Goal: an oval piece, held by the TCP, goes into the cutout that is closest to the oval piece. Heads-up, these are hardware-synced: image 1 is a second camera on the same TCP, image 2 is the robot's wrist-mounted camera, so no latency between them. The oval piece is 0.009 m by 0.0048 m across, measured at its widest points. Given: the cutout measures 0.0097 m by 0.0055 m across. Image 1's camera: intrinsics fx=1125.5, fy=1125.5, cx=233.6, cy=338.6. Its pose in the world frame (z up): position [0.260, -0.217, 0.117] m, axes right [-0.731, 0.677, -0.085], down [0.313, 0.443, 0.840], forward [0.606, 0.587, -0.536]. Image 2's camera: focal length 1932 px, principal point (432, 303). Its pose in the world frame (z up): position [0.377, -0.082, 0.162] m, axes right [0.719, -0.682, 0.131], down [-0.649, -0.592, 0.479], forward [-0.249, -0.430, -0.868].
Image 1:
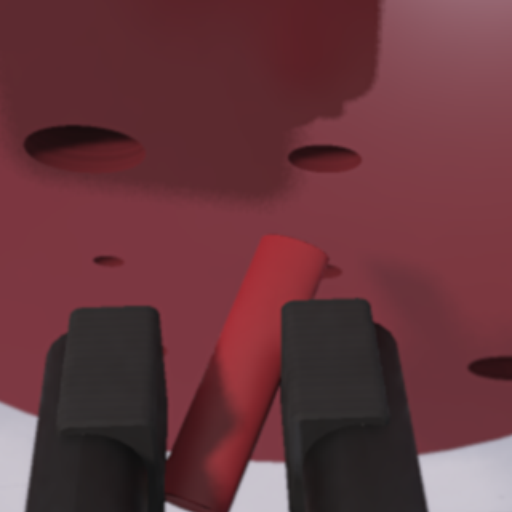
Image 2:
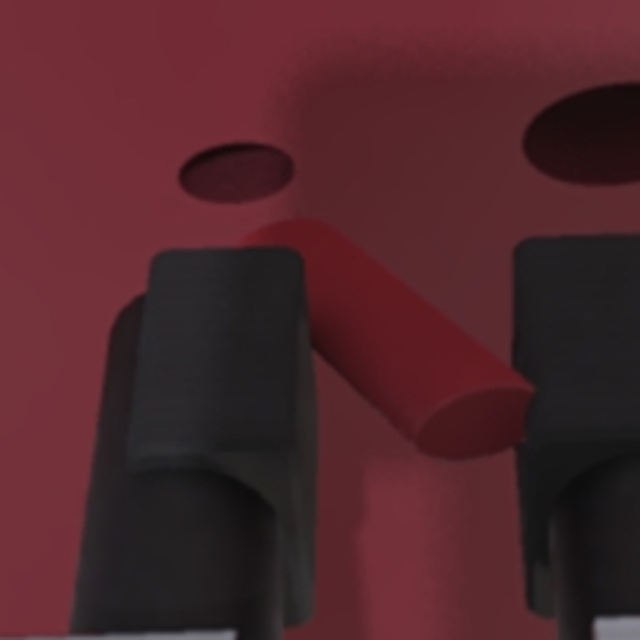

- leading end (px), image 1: (295, 247)
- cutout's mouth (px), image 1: (324, 159)
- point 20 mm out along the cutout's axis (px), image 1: (318, 283)
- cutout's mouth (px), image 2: (236, 173)
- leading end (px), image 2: (284, 249)
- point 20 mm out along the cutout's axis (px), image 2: (248, 289)
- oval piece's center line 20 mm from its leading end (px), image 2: (384, 337)
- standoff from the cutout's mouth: 14.6 mm
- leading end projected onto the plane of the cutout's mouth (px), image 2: (273, 168)
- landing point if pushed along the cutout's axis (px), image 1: (302, 158)
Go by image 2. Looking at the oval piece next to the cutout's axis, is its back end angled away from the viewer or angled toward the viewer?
toward
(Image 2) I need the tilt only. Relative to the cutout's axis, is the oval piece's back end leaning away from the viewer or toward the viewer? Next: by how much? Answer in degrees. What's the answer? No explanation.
7° toward
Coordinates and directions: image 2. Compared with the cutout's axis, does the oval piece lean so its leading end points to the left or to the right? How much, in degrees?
17° left
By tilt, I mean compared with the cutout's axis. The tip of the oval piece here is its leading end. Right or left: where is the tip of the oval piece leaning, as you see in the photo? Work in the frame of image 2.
left
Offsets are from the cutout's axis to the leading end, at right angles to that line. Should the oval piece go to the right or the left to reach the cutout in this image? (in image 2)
The left
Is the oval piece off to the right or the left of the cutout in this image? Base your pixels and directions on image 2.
The right
